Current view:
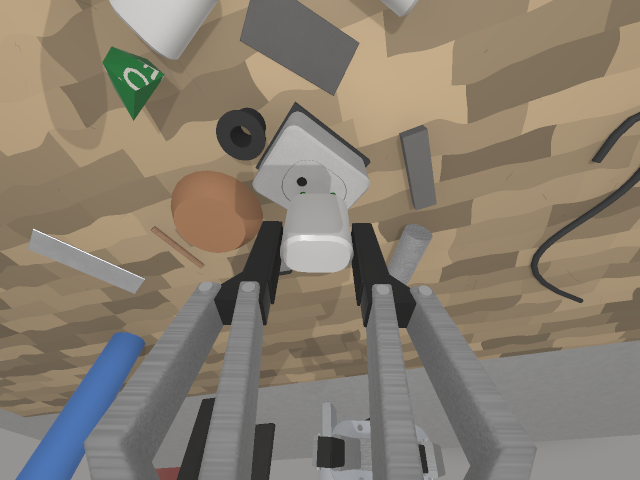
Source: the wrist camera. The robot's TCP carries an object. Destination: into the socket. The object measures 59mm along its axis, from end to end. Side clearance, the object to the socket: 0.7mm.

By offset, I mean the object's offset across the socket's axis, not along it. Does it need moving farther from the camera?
No.
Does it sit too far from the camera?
Yes.
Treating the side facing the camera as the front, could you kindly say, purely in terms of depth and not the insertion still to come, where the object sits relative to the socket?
Behind it
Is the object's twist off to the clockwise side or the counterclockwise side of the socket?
counterclockwise
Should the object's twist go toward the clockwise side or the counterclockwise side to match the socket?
clockwise
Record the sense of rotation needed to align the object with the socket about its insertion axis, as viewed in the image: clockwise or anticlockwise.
clockwise
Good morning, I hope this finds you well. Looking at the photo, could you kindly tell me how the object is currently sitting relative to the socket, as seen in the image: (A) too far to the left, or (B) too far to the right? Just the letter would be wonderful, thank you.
B
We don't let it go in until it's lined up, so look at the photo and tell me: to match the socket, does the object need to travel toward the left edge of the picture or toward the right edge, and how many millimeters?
Toward the left edge, 2 mm
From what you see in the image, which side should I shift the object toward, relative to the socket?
The left
